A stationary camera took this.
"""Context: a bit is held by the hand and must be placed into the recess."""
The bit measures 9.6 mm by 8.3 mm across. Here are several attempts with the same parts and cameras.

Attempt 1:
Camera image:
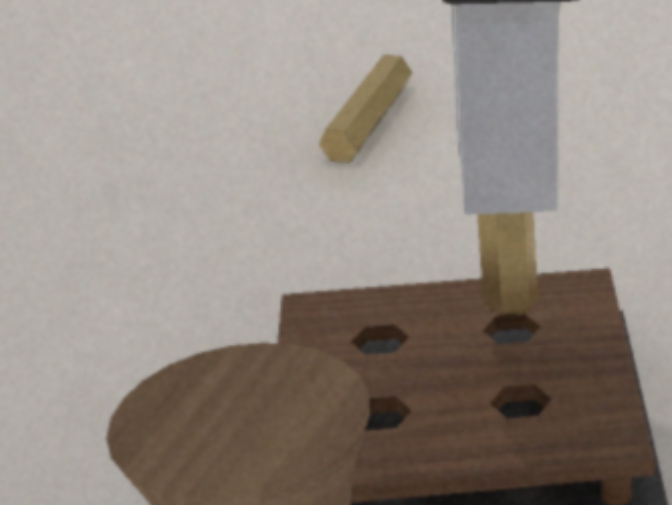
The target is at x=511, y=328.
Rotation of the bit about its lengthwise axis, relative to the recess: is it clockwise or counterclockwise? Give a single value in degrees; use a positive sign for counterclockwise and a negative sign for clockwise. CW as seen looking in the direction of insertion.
8
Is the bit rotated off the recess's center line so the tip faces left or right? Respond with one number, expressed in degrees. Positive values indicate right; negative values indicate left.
-1
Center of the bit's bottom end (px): x=511, y=305
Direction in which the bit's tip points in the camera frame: [0.02, 0.84, 0.54]

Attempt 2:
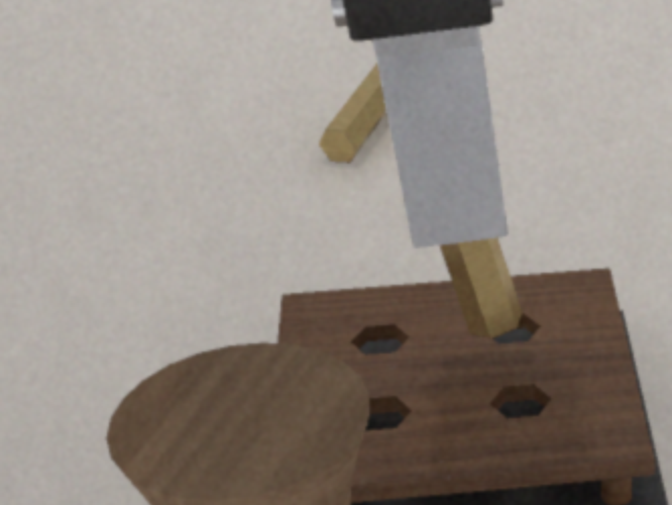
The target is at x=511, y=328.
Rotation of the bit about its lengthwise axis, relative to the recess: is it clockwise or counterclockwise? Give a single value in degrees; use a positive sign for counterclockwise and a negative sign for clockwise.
16
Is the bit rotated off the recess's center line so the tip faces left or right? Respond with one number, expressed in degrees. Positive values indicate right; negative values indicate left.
13
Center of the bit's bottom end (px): x=497, y=325
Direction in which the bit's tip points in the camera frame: [0.24, 0.78, 0.58]

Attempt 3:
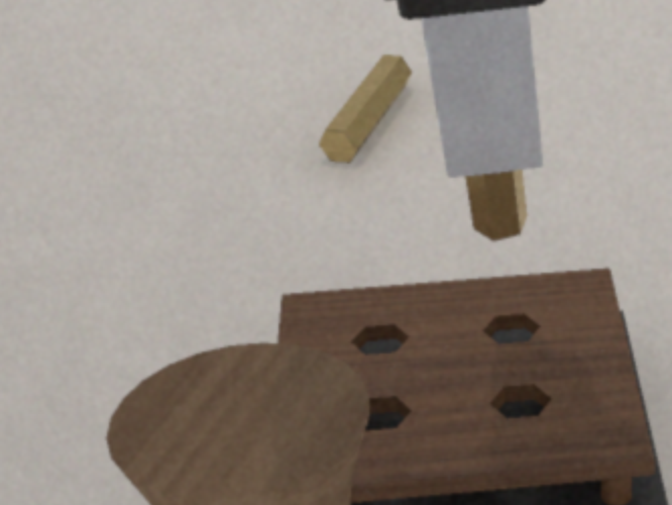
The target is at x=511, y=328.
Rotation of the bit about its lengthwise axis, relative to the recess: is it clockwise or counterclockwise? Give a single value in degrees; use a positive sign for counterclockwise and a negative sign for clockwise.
11
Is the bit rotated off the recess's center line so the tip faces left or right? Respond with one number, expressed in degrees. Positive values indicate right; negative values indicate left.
2
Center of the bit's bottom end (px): x=500, y=224
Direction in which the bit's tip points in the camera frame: [0.04, 0.59, 0.80]

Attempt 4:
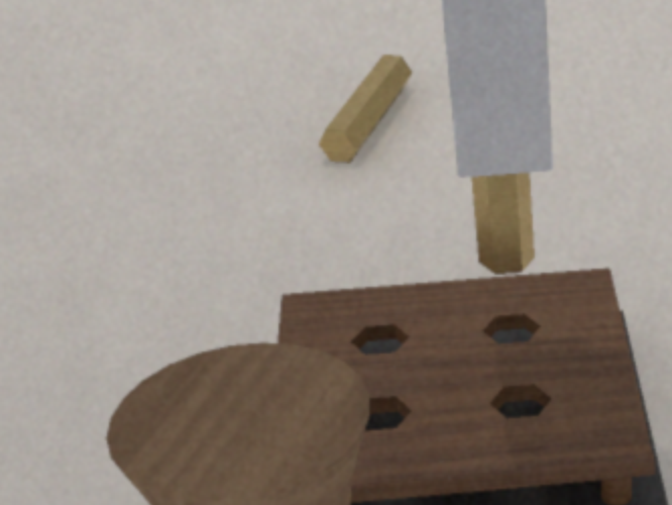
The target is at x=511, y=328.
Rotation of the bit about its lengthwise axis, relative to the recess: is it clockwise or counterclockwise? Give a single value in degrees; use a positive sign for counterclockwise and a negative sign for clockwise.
0
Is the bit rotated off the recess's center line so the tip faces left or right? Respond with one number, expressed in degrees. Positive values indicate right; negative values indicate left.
0
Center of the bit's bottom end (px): x=506, y=262
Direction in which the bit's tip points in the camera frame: [0.02, 0.77, 0.63]

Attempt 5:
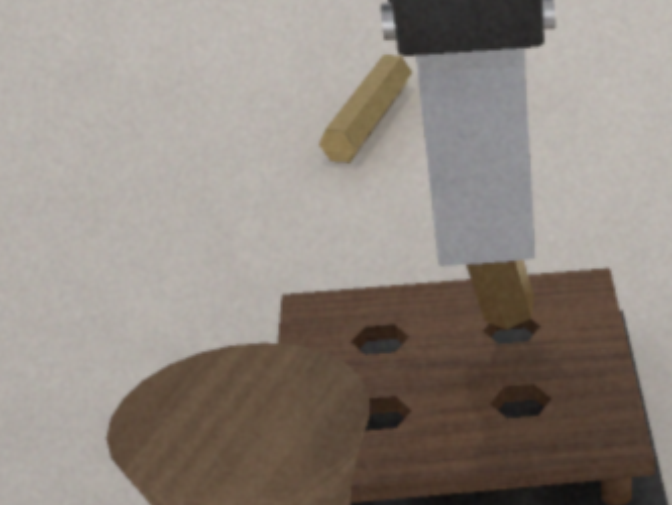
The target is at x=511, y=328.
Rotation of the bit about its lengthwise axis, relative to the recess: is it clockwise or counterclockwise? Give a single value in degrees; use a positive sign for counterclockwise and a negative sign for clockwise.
18
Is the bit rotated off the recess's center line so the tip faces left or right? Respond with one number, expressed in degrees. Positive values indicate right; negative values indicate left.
9
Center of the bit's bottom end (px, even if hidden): x=510, y=311
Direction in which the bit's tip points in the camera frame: [0.16, 0.59, 0.79]

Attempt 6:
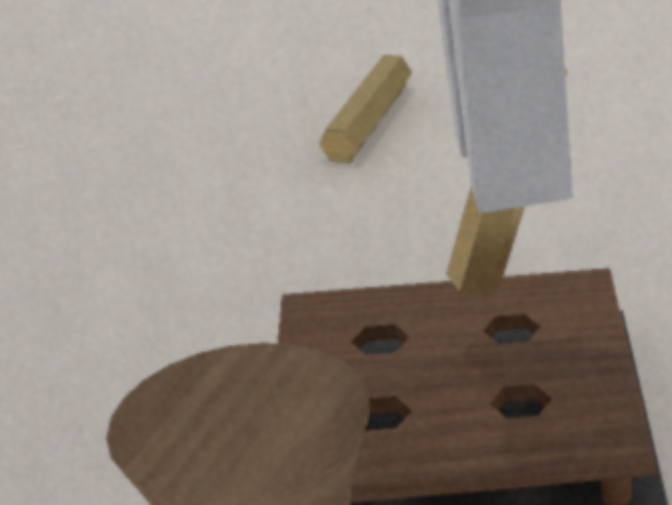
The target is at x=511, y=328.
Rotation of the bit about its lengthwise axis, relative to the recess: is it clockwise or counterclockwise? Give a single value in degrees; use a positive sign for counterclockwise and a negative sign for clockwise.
-2
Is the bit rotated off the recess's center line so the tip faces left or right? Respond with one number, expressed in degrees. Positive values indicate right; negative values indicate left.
-18
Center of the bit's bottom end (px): x=472, y=282
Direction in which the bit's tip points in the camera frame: [-0.30, 0.73, 0.61]

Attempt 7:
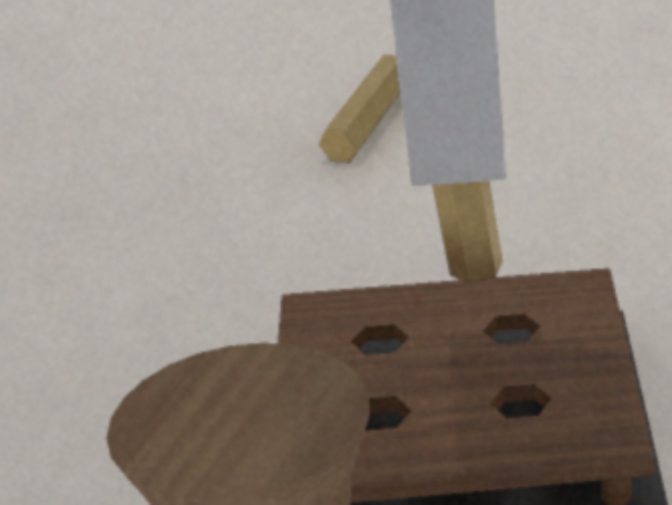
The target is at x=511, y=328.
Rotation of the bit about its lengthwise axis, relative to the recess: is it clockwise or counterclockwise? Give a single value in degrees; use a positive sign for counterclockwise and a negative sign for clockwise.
13
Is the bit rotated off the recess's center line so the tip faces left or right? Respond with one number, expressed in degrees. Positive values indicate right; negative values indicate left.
5
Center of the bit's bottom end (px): x=477, y=271
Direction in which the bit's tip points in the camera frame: [0.11, 0.78, 0.61]

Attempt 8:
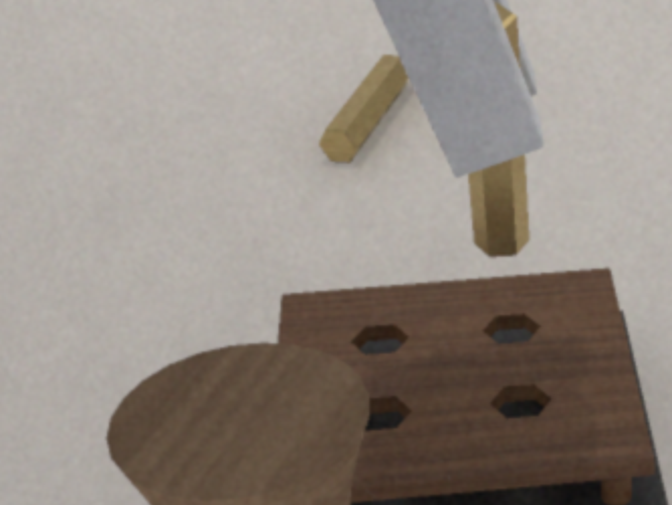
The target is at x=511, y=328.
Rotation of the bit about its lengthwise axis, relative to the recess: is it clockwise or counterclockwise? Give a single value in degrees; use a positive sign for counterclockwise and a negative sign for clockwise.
-1
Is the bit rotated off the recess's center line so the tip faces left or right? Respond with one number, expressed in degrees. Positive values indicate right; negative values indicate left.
0
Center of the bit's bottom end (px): x=502, y=244
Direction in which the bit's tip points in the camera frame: [0.01, 0.73, 0.68]
